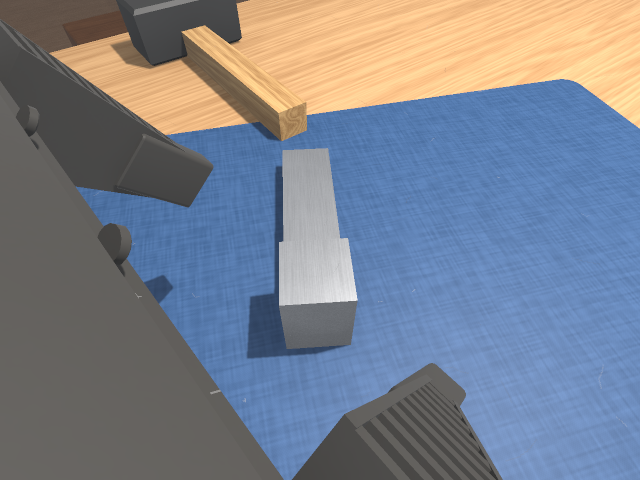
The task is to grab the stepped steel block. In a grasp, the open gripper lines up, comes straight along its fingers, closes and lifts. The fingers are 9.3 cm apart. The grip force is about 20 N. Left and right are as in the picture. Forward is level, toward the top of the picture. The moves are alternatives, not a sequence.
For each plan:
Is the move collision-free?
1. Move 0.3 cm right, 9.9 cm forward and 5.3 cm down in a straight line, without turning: No.
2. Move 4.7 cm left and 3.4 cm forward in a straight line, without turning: Yes.
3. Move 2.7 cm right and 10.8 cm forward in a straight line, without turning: Yes.
